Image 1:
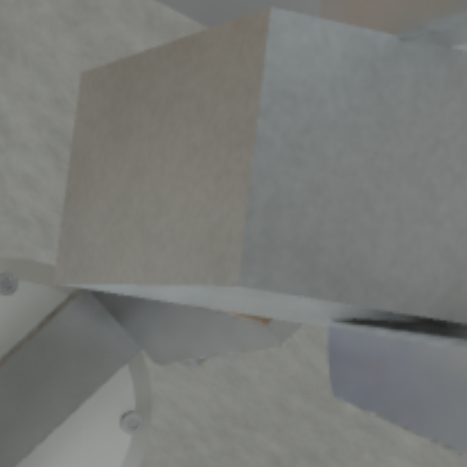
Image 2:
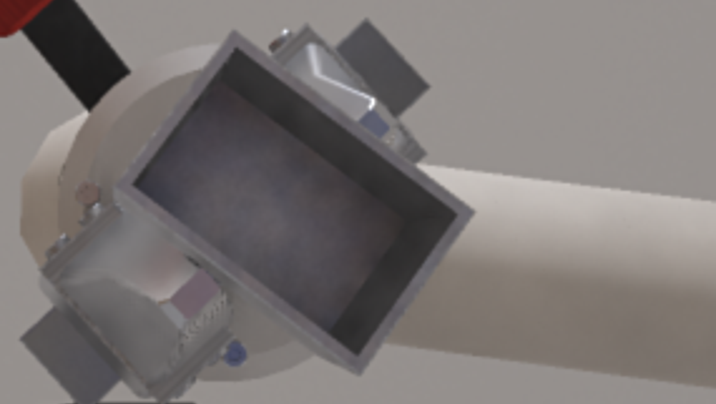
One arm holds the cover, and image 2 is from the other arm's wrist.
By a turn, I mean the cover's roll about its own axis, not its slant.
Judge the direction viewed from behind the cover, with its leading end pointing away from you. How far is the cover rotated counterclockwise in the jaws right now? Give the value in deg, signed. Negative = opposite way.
-10.3
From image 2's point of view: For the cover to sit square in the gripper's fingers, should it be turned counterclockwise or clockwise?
Clockwise
